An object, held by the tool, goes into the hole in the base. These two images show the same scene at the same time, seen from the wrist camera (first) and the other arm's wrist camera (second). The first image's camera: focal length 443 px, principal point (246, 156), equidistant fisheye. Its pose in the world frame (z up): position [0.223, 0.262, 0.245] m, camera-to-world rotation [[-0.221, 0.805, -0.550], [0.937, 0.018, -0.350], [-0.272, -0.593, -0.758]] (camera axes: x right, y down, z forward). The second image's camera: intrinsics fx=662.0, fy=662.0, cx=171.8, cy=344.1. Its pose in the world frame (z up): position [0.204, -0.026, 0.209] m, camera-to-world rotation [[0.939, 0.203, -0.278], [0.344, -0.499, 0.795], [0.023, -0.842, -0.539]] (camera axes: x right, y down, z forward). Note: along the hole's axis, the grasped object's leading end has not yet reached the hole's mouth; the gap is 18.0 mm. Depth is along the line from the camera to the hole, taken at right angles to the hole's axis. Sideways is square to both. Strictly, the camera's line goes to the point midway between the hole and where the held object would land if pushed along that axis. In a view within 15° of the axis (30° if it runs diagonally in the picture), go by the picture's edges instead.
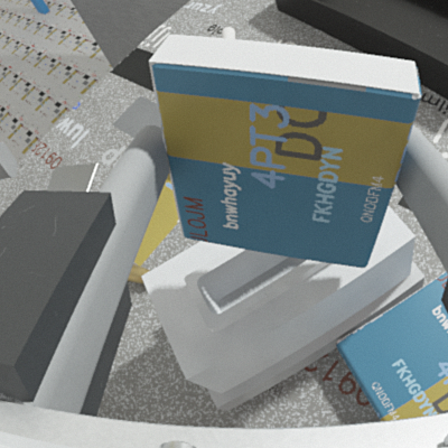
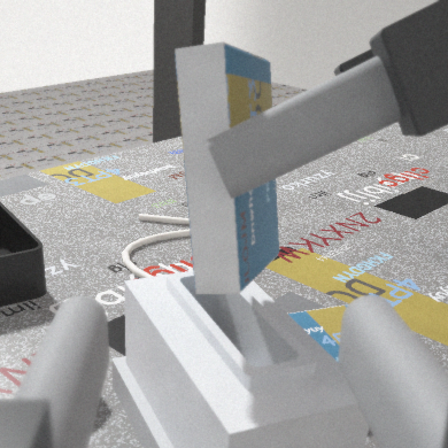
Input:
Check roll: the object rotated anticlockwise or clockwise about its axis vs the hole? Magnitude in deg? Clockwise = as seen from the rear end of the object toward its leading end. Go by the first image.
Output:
39.4° clockwise
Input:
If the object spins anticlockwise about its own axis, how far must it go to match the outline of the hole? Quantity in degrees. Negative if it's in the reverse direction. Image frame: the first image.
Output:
39.4
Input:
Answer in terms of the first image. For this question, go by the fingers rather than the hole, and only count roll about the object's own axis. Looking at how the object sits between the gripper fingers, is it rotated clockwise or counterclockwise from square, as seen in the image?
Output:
Clockwise
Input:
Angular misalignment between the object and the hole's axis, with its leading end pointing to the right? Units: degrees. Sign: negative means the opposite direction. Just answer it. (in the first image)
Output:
-16.8
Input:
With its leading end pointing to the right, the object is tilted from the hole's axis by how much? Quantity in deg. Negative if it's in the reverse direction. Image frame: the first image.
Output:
-16.8
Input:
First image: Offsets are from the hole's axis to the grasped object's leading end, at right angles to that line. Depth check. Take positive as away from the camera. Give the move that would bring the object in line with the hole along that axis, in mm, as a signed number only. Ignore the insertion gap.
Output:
+2.9
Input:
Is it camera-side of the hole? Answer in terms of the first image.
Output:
Yes.
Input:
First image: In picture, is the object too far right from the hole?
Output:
Yes
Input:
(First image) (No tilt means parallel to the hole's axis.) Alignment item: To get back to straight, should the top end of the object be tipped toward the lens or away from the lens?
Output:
The top end should be tipped 2.6° toward the lens.
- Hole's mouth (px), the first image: (278, 253)
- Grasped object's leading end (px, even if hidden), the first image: (277, 237)
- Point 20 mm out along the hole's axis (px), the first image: (267, 232)
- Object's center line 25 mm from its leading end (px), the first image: (279, 196)
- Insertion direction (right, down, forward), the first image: [0.27, 0.59, 0.76]
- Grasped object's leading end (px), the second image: (241, 272)
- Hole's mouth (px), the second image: (233, 314)
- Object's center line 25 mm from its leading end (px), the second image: (237, 210)
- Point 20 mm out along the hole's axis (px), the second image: (237, 271)
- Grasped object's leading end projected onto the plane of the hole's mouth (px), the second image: (238, 310)
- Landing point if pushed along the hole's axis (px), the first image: (285, 255)
